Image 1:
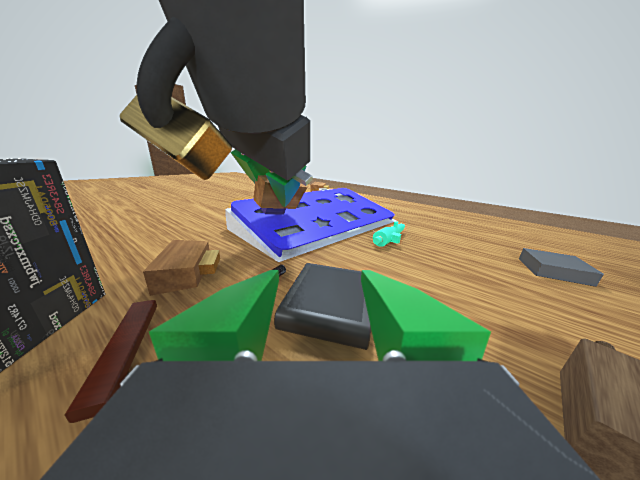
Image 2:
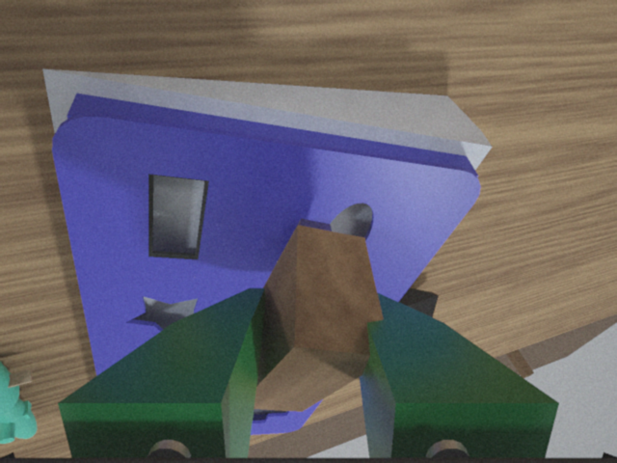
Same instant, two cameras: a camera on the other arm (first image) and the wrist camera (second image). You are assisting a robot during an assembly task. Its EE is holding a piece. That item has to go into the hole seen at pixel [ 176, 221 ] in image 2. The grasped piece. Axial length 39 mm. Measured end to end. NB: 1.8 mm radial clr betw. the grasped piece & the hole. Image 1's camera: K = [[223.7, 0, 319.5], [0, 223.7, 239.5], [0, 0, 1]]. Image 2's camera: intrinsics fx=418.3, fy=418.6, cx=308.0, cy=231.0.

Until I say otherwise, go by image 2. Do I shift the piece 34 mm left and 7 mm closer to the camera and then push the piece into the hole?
No. Swing the piece's tail end 7° right and 8° closer to the camera, pivoting on its tip. Turn it 2° counterclockwise, as seen from its tail end. Then make that move, and push it straight in.
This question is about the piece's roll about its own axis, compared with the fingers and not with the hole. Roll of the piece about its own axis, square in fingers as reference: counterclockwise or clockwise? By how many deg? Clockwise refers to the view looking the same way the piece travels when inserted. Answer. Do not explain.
Clockwise, 19°
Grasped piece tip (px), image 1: (272, 212)
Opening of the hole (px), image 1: (289, 230)
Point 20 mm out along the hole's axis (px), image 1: (292, 213)
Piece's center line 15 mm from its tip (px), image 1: (276, 201)
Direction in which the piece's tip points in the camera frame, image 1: [-0.38, 0.81, 0.45]
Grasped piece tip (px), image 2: (301, 244)
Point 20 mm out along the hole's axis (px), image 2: (169, 283)
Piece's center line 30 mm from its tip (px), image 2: (299, 348)
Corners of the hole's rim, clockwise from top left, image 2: (153, 177), (204, 183), (195, 257), (152, 255)
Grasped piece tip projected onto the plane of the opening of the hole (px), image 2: (299, 234)
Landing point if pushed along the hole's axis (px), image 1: (272, 215)
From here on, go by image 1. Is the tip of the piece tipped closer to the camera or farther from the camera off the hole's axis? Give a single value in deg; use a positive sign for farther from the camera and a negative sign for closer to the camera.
-2
